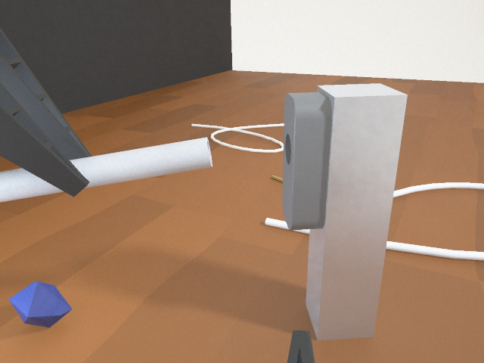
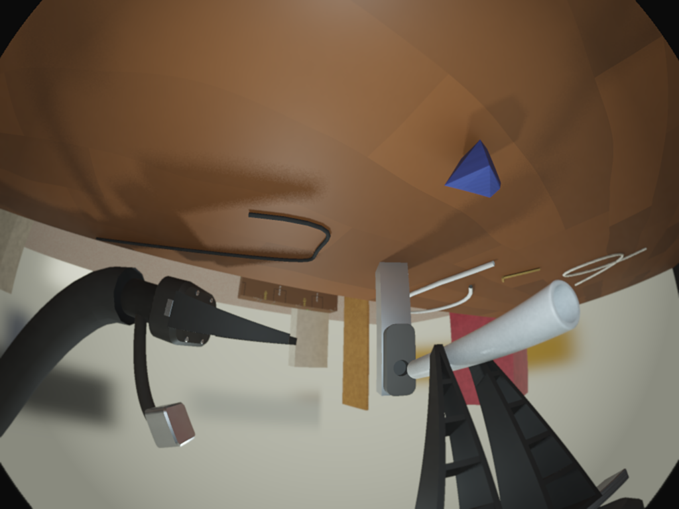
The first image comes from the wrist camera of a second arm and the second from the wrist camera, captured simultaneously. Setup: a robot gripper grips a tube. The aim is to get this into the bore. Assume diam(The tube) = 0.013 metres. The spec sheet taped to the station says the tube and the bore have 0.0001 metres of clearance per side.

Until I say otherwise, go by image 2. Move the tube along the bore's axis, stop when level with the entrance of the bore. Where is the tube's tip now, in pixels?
(403, 367)
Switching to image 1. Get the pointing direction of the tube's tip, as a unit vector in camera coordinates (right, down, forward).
[0.99, -0.16, -0.01]
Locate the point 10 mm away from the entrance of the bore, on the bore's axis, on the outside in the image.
(265, 150)
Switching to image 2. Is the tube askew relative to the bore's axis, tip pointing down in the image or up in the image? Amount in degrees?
down, 8 degrees
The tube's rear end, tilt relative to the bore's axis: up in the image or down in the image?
up
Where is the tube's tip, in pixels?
(416, 369)
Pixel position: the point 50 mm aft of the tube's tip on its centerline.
(449, 358)
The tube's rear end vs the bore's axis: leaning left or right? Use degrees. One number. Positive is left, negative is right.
-1
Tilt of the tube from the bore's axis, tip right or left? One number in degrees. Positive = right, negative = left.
-1
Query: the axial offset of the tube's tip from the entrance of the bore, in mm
33.8 mm
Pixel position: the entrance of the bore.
(401, 368)
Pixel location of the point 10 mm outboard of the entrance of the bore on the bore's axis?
(404, 368)
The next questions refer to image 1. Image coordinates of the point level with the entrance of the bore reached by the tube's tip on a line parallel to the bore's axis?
(287, 149)
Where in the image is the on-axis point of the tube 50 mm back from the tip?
(95, 171)
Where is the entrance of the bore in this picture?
(288, 149)
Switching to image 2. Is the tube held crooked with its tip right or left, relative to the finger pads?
left
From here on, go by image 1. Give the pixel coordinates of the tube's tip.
(209, 152)
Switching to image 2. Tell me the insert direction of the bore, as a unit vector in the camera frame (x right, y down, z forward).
[0.00, 0.38, 0.92]
